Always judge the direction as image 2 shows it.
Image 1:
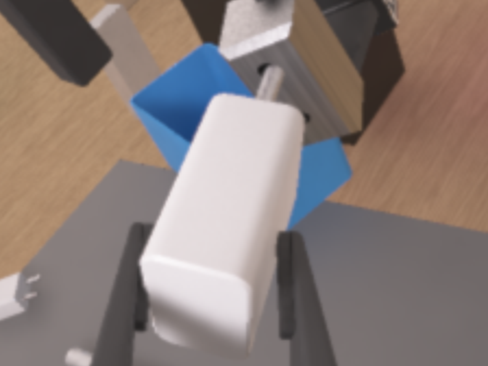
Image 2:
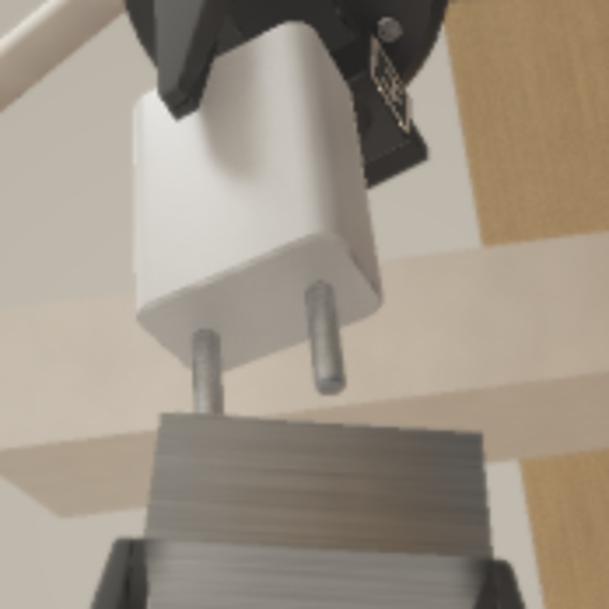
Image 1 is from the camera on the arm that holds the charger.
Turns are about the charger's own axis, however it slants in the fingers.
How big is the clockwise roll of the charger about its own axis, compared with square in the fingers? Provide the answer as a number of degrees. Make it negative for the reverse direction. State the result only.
6
